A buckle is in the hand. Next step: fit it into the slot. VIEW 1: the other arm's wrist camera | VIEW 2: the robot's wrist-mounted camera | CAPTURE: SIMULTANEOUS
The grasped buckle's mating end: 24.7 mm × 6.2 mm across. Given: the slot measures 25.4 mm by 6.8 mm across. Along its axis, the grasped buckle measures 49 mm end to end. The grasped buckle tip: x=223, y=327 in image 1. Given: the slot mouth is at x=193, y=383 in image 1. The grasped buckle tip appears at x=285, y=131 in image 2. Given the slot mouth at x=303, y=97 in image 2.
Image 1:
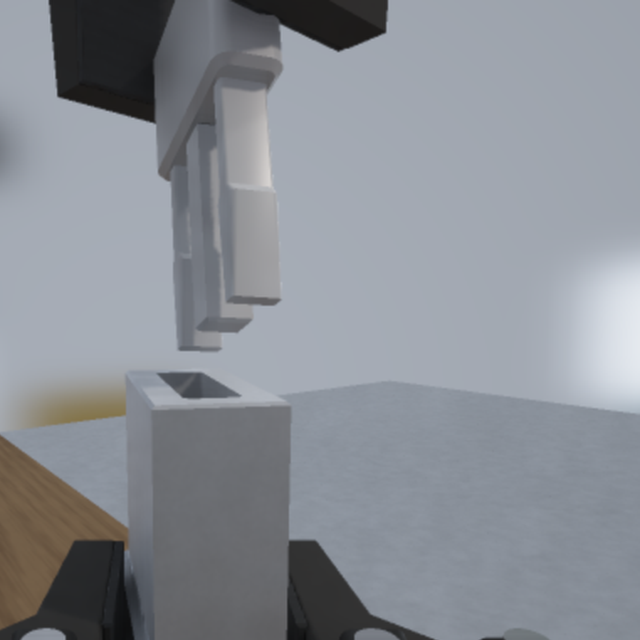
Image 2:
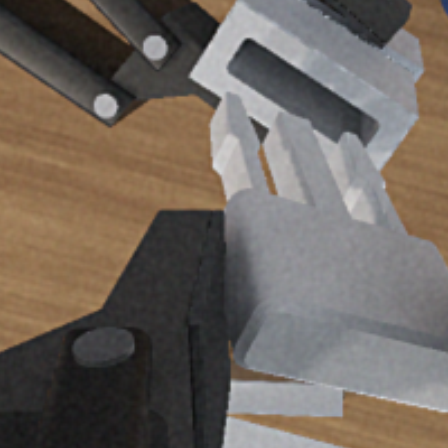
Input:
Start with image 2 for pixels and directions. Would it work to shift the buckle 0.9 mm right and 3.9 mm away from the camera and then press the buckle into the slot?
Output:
No. That move goes the wrong way. Swing the buckle's tail end 20 degrees left and 7 degrees toward the camera, pivoting on its leading end. Twist it 8 degrees clockwise, as seen from its tail end. Move the buckle 0.9 mm right and 3.9 mm toward the camera. Then guide it straight in.
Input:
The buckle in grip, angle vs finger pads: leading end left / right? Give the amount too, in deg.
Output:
left, 12 degrees
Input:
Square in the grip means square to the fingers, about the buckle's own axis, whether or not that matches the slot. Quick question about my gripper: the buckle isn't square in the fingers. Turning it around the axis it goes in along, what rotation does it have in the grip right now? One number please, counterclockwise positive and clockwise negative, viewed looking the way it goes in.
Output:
-27°
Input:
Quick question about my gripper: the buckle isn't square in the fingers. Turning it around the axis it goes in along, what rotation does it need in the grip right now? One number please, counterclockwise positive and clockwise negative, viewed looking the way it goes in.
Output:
27°
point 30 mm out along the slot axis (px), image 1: x=192, y=138
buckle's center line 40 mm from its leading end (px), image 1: x=208, y=53
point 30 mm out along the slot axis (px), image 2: x=282, y=160
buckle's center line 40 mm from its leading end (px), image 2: x=352, y=308
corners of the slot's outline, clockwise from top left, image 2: x=246, y=34, x=382, y=124, x=358, y=158, x=223, y=70
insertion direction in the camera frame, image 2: [0.08, -0.21, 0.98]
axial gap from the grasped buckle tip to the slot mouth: 7.1 mm
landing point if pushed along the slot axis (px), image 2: x=289, y=117
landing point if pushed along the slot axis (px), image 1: x=223, y=382
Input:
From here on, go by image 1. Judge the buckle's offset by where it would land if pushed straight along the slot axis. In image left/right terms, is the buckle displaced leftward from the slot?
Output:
No
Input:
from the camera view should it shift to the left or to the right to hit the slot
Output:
to the left
